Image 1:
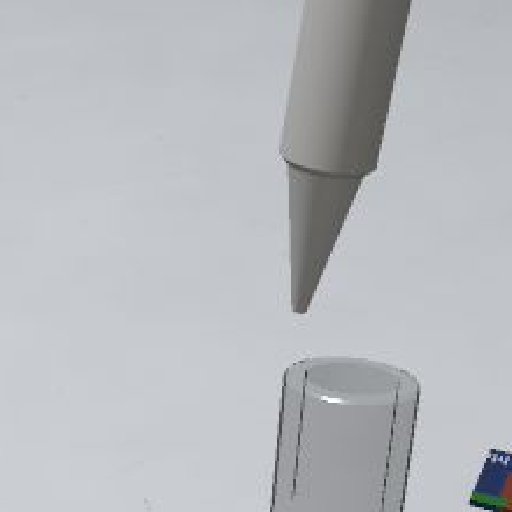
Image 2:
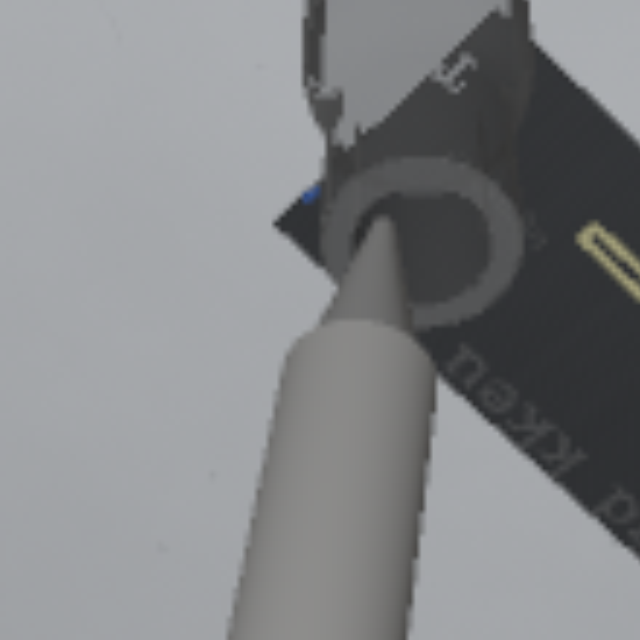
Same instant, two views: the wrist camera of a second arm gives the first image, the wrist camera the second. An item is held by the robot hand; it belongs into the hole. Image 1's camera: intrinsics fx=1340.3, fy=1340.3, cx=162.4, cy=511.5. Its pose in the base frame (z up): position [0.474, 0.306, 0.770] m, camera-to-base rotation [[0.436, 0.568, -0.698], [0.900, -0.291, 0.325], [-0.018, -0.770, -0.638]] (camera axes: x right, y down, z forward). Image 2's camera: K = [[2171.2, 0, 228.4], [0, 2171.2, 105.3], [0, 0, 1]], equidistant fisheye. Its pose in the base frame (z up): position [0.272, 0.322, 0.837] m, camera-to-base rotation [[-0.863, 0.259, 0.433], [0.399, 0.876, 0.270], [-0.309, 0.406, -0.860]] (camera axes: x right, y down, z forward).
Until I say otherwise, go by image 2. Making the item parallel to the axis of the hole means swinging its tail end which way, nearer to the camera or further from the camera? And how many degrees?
4 degrees nearer

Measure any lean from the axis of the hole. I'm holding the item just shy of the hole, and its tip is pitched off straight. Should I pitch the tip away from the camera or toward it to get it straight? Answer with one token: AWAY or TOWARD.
AWAY

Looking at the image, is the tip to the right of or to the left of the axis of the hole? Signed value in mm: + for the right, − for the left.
-3.4

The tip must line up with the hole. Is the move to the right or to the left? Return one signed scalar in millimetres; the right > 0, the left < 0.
3.4

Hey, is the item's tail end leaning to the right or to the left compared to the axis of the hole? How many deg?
5 degrees left

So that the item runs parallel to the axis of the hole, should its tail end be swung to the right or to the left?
right

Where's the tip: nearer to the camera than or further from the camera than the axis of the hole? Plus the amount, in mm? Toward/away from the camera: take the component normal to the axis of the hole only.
8.9 mm nearer

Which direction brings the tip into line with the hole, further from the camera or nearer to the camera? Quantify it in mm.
8.9 mm further

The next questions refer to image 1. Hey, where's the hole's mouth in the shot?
(351, 378)

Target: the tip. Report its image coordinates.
(298, 310)

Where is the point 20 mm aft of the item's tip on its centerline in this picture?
(327, 161)

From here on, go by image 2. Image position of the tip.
(383, 226)

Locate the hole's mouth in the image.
(422, 246)

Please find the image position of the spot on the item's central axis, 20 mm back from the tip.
(360, 377)

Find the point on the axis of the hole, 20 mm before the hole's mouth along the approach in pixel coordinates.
(424, 376)

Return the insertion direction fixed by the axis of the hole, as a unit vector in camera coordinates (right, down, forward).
[0.06, -0.49, 0.87]

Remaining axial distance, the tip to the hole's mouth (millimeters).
10.4 mm

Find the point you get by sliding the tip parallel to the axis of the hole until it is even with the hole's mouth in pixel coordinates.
(384, 164)

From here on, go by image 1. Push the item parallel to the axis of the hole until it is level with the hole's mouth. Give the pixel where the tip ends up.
(291, 384)

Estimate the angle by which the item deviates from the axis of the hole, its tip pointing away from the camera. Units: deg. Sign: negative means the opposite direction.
4

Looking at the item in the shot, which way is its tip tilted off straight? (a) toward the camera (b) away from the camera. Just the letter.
b
